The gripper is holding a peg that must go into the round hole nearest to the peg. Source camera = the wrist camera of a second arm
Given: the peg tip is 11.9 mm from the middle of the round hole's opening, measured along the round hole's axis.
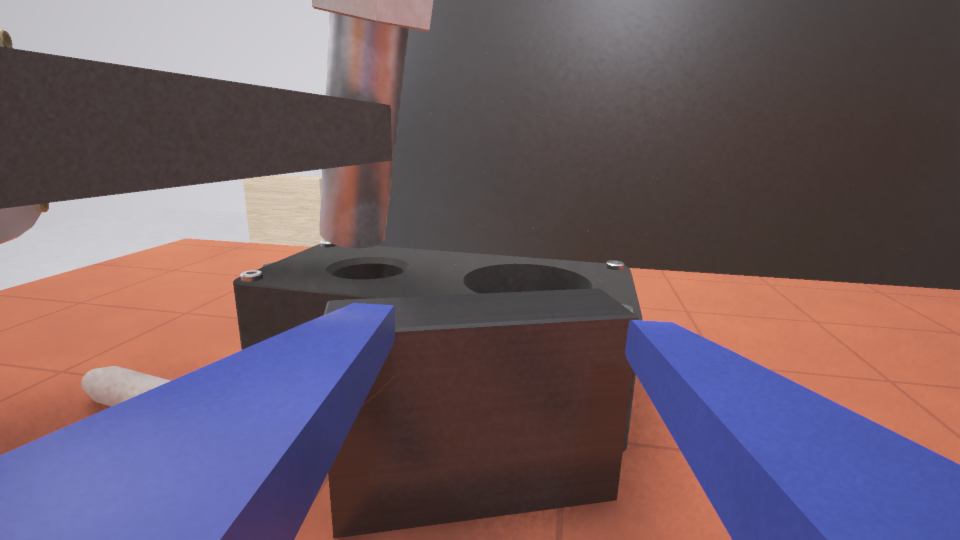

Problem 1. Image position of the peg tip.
(352, 233)

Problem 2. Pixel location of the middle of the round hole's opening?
(368, 267)

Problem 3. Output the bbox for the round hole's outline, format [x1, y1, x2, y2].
[332, 258, 403, 277]

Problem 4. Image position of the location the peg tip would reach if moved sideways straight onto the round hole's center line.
(366, 233)

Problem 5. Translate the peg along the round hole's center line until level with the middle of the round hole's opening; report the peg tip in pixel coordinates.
(354, 268)

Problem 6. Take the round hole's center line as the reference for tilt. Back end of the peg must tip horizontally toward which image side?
Left

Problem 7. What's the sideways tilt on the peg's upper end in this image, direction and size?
Right, 7.0°

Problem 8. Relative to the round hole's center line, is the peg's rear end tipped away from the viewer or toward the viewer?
toward

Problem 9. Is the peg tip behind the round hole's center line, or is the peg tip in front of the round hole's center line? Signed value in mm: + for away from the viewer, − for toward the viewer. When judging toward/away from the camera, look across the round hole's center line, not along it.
-0.3

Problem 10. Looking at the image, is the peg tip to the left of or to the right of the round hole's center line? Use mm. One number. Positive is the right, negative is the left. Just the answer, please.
-4.6

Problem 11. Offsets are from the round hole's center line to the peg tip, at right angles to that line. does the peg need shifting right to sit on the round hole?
yes
